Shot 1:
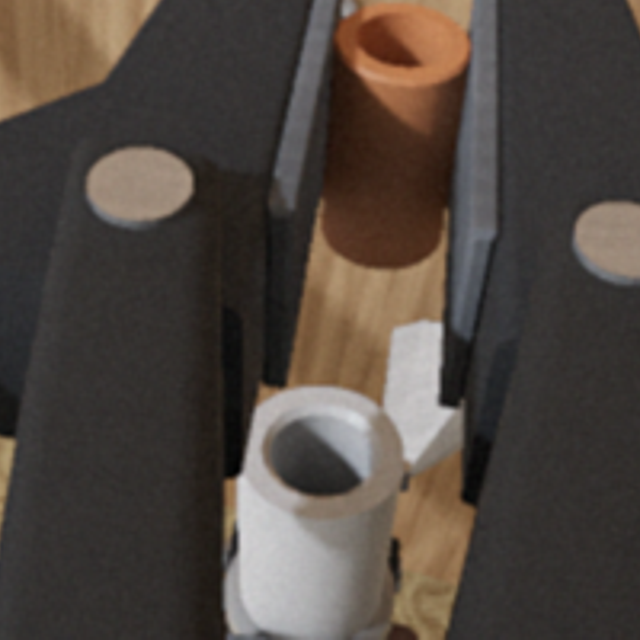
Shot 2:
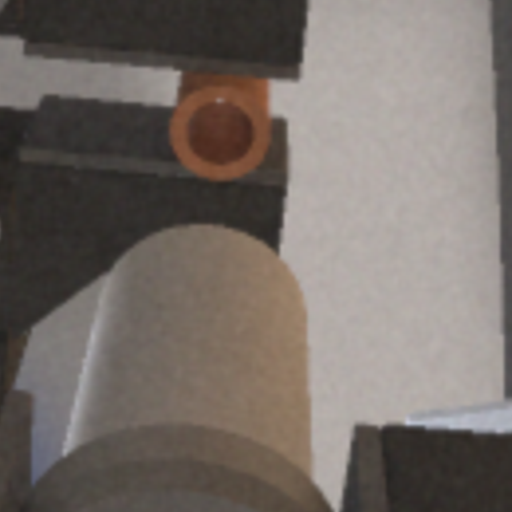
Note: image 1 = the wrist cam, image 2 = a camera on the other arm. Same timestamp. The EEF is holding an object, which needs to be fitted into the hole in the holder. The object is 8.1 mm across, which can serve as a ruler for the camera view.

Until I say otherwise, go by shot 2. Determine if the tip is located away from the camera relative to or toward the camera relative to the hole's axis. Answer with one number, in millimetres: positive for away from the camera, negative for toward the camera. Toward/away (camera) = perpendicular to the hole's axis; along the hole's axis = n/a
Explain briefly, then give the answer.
Shot 2: tip at (220, 133), hole at (202, 320)
Shot 1: tip at (381, 225), hole at (321, 450)
Let g be the gap along the axis, d the offset away from shot 2's camera, and s the offset to the right in shot 2
s ≈ 0.0 mm
In shot 2 it looks 15.1 mm out along the axis: 0.47 g - 0.88 d = 15.1
In shot 1 it looks 15.1 mm out along the axis: 0.56 g + 0.04 d + 0.83 s = 15.1
Solving: g = 27.2 mm, d = -2.7 mm
Answer: -2.7

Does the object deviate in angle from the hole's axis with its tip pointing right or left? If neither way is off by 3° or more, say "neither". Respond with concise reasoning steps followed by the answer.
Tip at (220, 133)
10 mm back along its center line: (223, 93)
If it were straight, that would be at (223, 93)
The difference has a component of 0.0 px left
At about 11.45 px/mm, that's 0.0 / 11.45 = 0.0 mm
Its rear end leans asin(0.0 / 10) = 0° that way
Answer: neither
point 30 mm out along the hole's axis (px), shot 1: (343, 187)
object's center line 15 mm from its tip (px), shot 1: (402, 42)
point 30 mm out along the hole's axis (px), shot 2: (218, 151)
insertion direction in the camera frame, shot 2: [-0.06, 0.43, -0.90]
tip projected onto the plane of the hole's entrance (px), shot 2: (205, 282)
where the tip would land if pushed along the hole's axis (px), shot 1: (355, 454)
